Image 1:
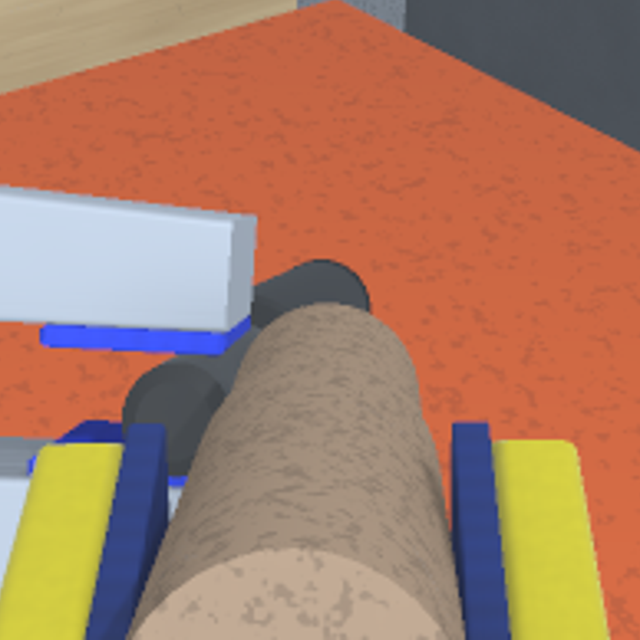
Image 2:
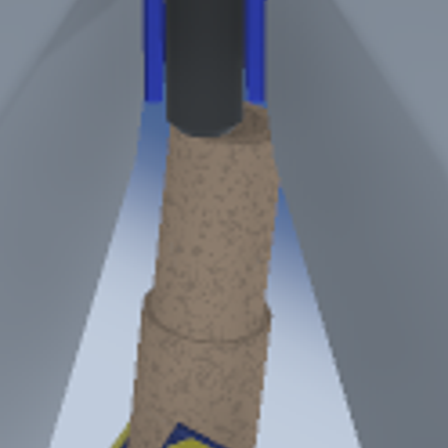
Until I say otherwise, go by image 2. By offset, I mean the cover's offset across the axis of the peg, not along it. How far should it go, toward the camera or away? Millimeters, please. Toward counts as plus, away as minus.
+12 mm
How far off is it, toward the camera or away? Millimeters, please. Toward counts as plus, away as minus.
-12 mm
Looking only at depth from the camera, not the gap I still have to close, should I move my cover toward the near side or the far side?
Toward the near side.
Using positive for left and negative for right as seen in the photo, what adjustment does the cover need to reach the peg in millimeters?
+3 mm
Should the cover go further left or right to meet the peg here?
left
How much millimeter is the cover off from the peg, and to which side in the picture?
3 mm to the right
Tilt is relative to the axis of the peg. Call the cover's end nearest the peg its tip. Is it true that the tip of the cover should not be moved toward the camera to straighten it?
Yes
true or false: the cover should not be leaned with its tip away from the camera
false
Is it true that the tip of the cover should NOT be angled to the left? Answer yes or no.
no
